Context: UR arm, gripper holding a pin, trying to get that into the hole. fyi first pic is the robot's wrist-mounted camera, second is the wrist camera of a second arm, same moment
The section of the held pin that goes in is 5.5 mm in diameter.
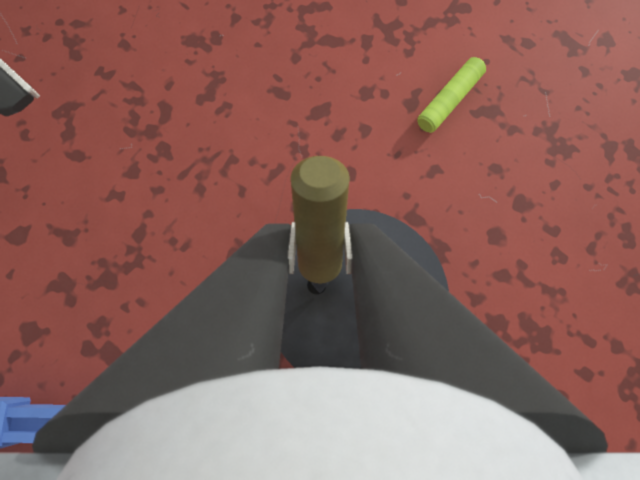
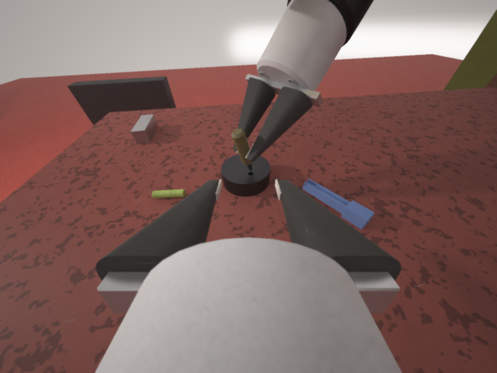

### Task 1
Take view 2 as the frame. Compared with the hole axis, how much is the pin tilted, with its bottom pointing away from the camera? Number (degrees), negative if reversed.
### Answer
11.8
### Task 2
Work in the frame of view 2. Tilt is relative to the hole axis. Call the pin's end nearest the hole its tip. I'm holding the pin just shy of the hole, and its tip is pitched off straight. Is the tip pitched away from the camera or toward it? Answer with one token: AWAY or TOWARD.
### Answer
AWAY
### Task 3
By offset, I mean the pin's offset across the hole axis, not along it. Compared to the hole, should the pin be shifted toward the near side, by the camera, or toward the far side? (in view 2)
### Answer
Toward the near side, 2.4 mm.
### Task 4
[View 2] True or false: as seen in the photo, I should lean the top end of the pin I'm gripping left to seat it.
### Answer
False
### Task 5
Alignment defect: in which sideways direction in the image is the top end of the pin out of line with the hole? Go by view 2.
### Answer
Left
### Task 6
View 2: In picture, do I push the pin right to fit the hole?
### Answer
No
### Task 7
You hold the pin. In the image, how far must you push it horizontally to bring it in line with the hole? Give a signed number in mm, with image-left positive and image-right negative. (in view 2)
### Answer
+1.1 mm
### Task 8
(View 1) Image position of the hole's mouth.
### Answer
(316, 284)
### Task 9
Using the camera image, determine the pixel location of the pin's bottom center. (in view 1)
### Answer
(320, 291)
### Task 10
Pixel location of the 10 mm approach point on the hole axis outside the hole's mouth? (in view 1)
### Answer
(316, 279)
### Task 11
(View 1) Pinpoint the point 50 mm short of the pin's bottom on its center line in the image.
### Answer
(320, 196)
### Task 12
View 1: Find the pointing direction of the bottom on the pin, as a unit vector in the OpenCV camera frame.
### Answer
[0.00, 0.52, 0.85]
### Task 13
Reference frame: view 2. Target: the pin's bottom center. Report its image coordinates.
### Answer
(251, 171)
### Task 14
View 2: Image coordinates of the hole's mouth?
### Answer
(250, 173)
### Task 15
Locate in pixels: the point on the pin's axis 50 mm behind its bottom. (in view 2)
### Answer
(239, 138)
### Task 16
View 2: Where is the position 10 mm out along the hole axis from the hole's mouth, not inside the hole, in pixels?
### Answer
(250, 166)
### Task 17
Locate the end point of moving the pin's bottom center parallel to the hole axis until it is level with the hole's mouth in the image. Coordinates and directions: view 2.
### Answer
(251, 172)
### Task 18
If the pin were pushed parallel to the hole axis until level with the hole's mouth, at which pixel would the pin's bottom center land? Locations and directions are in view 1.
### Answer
(319, 292)
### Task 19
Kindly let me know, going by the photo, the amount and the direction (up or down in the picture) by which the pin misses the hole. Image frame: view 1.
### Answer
Down, 2.4 mm
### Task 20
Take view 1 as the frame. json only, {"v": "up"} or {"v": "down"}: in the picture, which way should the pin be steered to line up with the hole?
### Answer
{"v": "up"}
